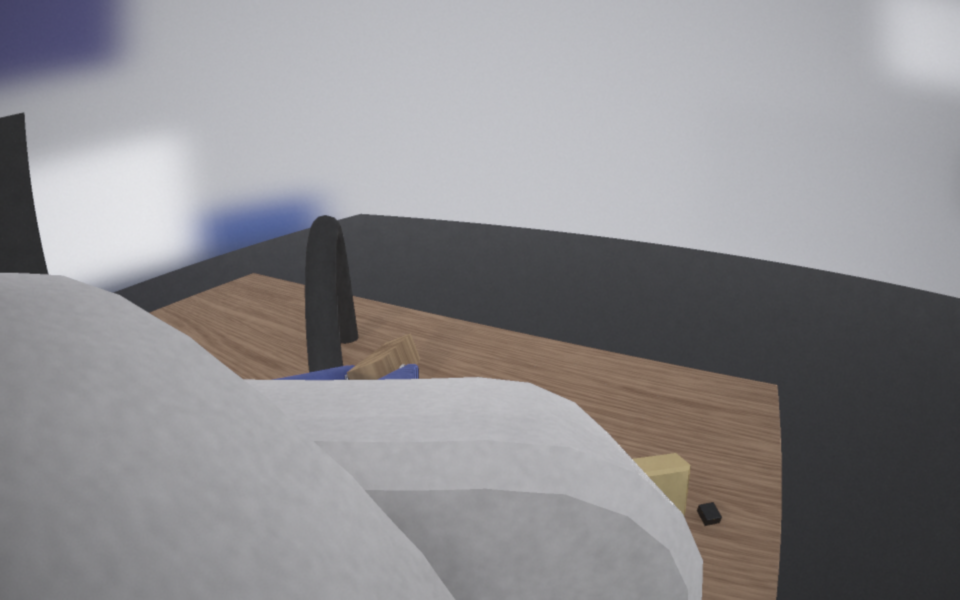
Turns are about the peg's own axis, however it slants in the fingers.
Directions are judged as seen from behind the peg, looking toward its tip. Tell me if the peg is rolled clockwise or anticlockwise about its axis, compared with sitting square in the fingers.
Anticlockwise
